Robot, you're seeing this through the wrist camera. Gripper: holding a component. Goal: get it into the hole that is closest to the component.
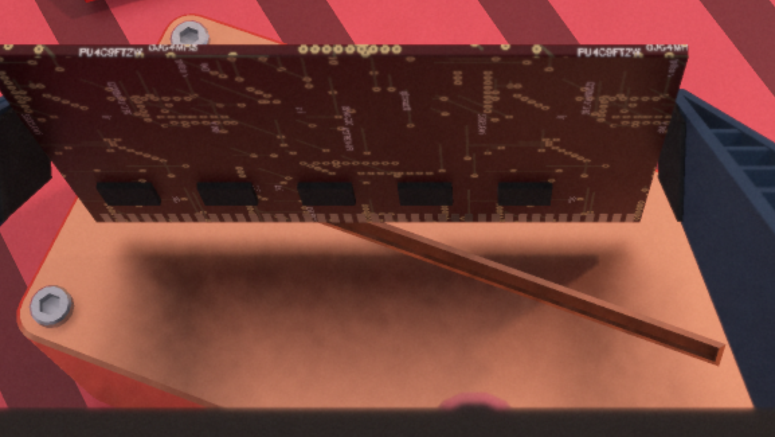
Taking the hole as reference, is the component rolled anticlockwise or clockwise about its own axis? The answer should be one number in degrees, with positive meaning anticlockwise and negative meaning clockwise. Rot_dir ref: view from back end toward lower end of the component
20

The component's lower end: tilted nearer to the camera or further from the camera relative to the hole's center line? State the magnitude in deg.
0 degrees

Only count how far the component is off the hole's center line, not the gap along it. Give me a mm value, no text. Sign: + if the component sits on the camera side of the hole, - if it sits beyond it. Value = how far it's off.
-6.6

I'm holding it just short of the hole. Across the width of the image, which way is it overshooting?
To the left.

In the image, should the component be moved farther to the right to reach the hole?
Yes
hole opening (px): (461, 261)
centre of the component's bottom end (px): (368, 218)
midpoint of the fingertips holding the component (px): (354, 133)
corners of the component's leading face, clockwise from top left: (110, 213), (626, 213), (627, 223), (109, 223)
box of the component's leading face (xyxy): [109, 213, 627, 223]
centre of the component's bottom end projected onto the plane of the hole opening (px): (372, 234)
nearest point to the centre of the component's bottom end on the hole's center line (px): (460, 246)
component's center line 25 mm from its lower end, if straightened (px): (354, 153)
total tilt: 0 degrees
